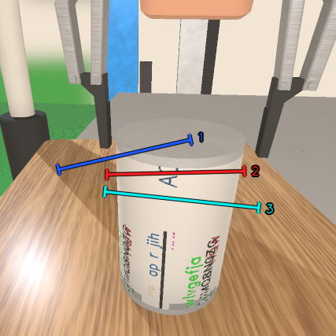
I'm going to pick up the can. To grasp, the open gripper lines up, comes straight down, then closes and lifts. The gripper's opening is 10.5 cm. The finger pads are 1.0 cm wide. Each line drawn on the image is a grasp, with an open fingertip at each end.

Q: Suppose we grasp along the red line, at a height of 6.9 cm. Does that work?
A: No.
